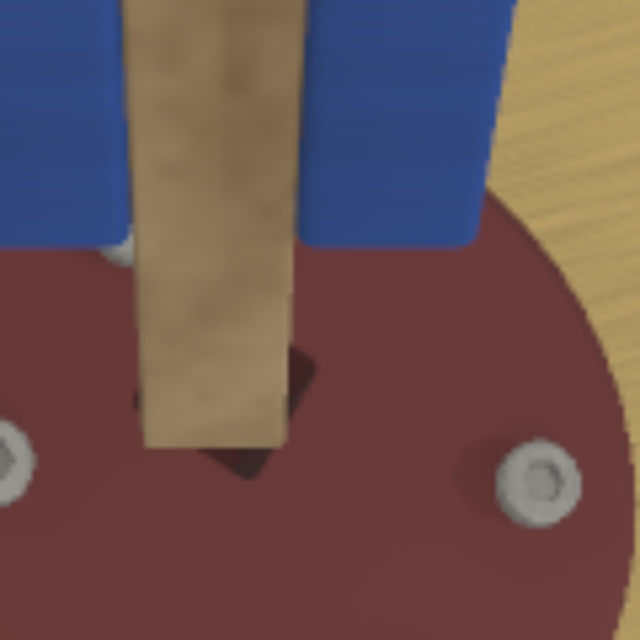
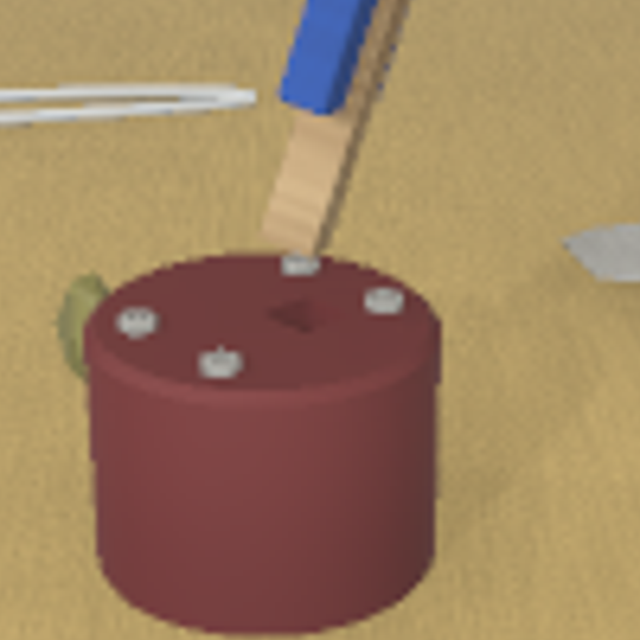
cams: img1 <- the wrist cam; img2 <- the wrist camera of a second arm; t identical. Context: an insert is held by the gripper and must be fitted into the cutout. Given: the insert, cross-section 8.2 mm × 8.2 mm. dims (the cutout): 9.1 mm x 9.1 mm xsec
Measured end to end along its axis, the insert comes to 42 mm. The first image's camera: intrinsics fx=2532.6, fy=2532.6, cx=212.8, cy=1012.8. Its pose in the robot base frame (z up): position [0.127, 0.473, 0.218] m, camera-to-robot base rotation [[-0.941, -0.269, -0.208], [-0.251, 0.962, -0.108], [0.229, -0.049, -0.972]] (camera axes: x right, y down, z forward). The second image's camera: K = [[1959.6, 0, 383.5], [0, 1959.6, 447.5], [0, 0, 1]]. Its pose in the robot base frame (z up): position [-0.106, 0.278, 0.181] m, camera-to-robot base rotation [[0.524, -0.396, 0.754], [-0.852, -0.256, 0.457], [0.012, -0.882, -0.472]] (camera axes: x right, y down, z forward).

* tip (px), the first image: [213, 385]
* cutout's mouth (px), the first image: [225, 384]
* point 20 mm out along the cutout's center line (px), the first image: [311, 278]
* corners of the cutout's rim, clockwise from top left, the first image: [198, 284], [321, 364], [253, 484], [128, 405]
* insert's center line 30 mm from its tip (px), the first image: [212, 44]
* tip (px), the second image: [293, 243]
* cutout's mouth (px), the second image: [306, 314]
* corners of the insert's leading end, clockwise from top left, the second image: [257, 237], [276, 229], [328, 250], [310, 258]
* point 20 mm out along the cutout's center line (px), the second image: [305, 179]
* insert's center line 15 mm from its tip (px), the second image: [325, 143]
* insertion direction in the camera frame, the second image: [-0.01, 0.88, 0.47]
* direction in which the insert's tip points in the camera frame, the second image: [-0.31, 0.89, 0.32]
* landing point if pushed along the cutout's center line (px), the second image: [293, 303]
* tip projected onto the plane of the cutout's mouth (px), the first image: [179, 428]
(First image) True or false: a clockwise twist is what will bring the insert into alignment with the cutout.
True
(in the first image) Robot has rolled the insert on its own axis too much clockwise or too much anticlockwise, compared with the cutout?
anticlockwise
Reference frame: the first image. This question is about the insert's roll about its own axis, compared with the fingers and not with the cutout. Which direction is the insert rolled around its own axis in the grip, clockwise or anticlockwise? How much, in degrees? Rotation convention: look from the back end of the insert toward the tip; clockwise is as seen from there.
anticlockwise, 1°
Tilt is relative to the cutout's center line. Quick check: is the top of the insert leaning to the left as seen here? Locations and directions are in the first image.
Yes.
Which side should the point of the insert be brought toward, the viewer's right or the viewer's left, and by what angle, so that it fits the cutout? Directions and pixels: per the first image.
The viewer's left, 13°
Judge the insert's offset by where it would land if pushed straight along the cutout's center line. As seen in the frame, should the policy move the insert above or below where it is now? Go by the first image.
Above
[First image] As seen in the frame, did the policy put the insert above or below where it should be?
Below
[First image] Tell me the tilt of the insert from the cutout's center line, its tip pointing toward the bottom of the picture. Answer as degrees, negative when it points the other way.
+14
